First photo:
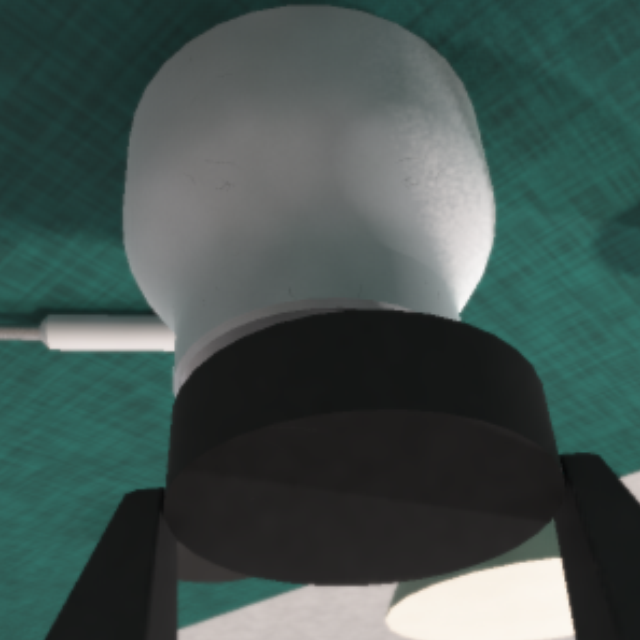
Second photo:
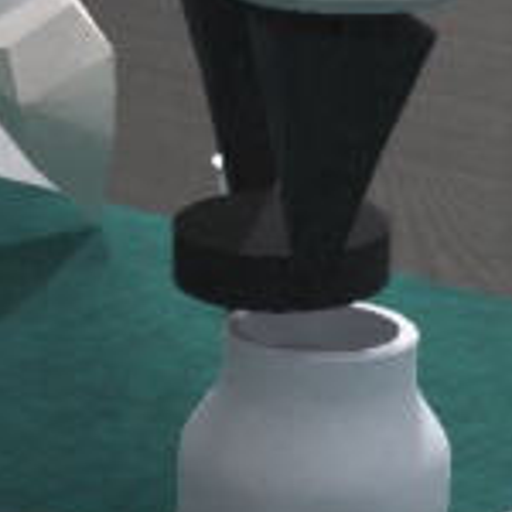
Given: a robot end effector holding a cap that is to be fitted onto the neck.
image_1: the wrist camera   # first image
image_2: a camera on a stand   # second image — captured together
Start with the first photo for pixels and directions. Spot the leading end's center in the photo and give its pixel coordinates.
[357, 429]
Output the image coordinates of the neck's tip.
[322, 395]
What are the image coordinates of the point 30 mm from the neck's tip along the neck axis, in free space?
[335, 571]
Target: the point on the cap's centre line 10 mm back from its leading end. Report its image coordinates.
[361, 489]
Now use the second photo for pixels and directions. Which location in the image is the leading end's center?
[281, 276]
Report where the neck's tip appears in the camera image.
[320, 326]
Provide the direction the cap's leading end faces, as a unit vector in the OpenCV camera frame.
[0.00, 0.95, 0.30]
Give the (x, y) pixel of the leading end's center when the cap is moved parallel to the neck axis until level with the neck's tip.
[279, 321]
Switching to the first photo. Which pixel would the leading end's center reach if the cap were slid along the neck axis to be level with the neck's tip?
[351, 362]
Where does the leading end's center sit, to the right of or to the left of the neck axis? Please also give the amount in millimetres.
Right, 5.0 mm
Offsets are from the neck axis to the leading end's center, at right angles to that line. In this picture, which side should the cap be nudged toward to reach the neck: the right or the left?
It should be nudged toward the left.
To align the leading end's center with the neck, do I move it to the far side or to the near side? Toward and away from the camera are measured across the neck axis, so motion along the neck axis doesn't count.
Far side
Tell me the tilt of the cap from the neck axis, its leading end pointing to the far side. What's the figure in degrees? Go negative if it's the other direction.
3
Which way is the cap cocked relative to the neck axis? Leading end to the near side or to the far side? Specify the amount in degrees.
Far side, 3°
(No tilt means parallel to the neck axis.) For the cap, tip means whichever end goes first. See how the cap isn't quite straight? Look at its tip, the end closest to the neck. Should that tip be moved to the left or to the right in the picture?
Left
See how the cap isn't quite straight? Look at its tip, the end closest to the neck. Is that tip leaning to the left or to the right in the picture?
Right
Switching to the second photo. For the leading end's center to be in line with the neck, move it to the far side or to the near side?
Near side
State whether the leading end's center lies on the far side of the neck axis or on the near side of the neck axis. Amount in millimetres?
Far side, 2.3 mm
